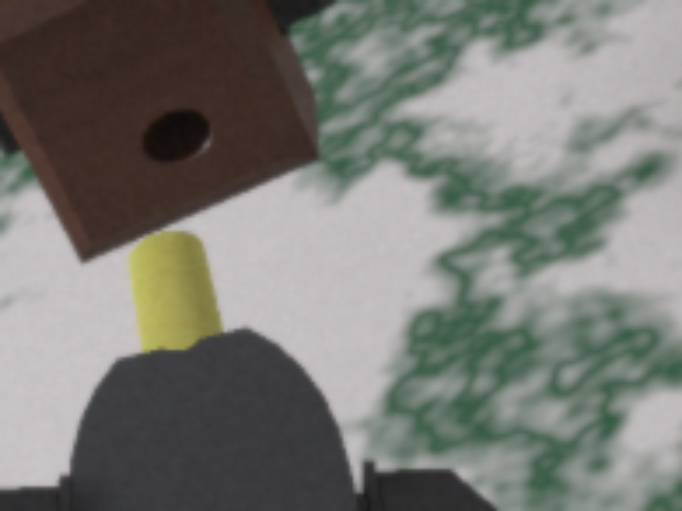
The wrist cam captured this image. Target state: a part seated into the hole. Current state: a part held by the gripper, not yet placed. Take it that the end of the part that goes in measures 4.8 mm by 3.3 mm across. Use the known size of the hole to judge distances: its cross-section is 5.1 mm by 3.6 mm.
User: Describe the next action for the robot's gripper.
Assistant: Swing the part's back end 7° left and 3° toward the camera, pivoting on its tip. Roll it 13° counterclockwise, as seen from its back end. Move the part 2.1 mm away from the camera. Then slide it straight in.
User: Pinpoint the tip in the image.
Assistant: (165, 254)
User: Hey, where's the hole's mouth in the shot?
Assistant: (176, 137)
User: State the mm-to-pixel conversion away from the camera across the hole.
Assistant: 13.4
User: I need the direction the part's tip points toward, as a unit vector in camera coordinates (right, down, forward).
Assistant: [-0.05, -0.61, 0.79]
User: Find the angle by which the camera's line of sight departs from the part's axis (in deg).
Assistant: 28°
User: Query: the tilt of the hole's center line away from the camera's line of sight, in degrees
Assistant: 20°
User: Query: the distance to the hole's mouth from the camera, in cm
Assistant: 15.9 cm
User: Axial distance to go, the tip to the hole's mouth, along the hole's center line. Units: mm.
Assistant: 26.1 mm
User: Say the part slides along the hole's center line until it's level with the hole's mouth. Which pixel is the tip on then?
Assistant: (178, 109)
